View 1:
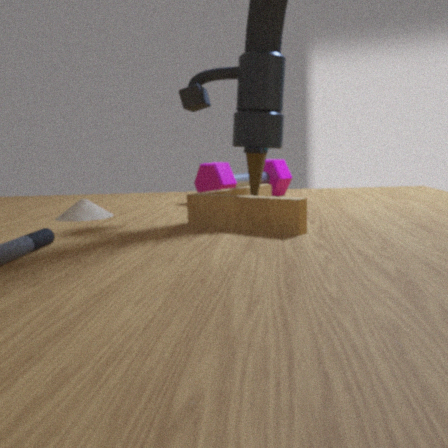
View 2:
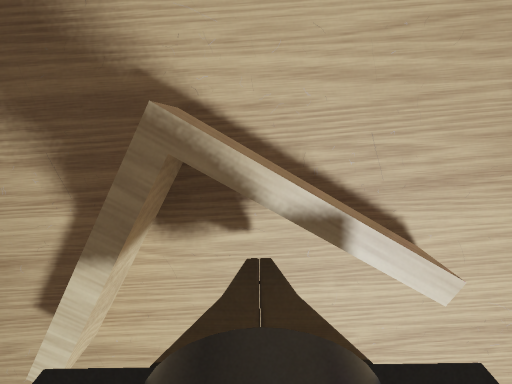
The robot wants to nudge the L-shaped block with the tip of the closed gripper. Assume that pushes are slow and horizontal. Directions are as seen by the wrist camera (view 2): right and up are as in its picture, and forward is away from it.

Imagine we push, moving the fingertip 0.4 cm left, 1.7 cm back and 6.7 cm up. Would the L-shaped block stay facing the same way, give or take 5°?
No
